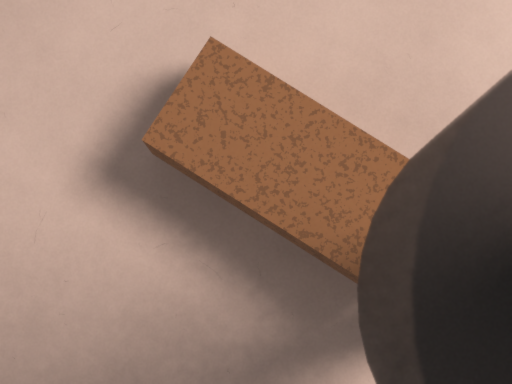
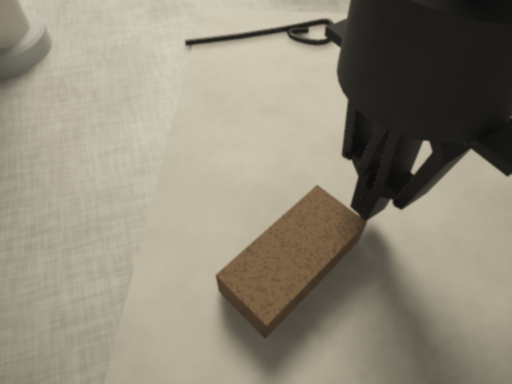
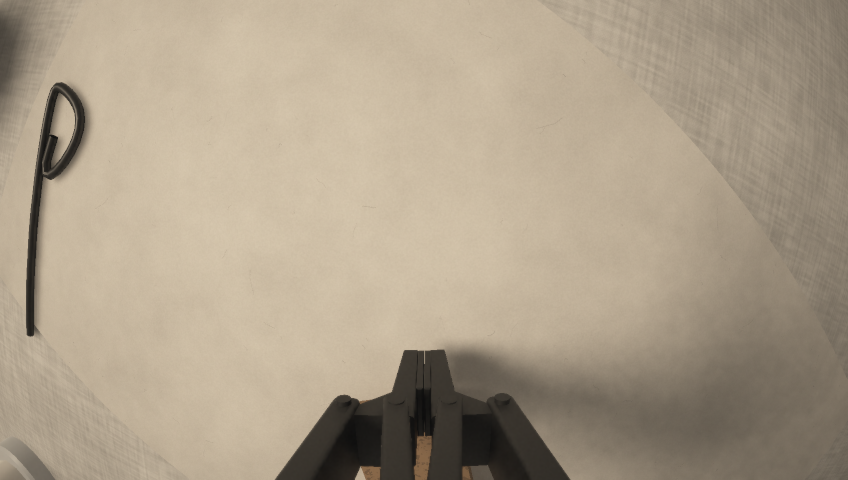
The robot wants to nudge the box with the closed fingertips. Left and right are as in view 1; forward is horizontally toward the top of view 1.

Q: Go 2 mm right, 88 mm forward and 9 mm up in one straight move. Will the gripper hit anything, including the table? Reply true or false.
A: true
